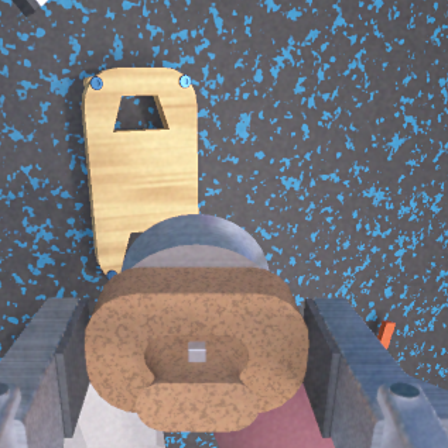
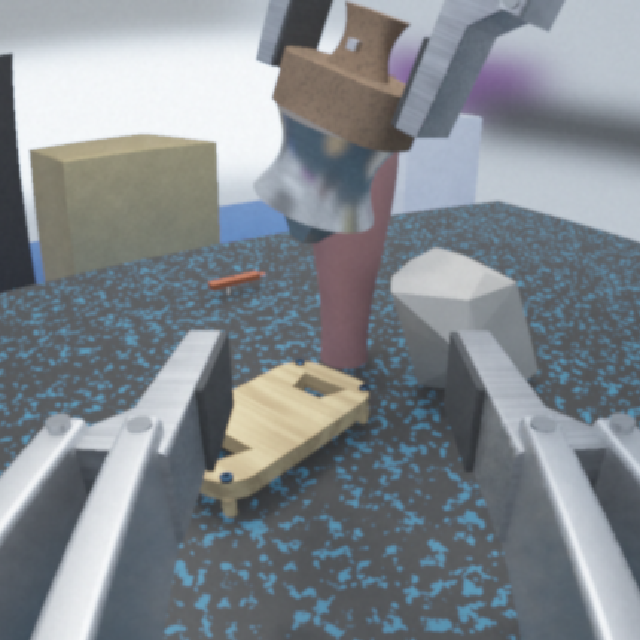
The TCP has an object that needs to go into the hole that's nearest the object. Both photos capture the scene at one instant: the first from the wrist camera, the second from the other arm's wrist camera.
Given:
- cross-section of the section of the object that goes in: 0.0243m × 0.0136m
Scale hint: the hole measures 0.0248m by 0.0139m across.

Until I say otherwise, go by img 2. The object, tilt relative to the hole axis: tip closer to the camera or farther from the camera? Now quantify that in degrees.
farther, 12°
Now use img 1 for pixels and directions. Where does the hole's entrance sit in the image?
[147, 246]
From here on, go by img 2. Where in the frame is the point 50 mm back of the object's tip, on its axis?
[342, 112]
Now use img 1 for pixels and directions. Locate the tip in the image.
[194, 265]
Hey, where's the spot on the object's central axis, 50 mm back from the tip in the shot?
[196, 328]
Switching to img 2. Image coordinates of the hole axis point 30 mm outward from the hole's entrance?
[316, 323]
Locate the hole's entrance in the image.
[315, 386]
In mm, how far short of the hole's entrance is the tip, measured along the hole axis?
69.5 mm
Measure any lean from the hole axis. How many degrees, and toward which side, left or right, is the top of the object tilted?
16 degrees, right
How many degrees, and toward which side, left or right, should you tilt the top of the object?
16 degrees, left
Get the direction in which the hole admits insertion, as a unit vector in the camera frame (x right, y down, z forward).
[-0.02, 0.89, 0.46]
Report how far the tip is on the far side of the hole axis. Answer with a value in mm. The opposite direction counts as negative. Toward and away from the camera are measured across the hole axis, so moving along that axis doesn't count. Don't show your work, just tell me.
-10.2
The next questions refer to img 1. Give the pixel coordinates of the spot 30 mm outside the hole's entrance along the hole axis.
[167, 264]
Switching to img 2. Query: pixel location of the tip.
[301, 237]
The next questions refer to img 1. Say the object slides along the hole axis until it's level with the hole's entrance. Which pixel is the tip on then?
[142, 221]
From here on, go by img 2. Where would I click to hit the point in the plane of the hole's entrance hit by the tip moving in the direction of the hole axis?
[301, 398]
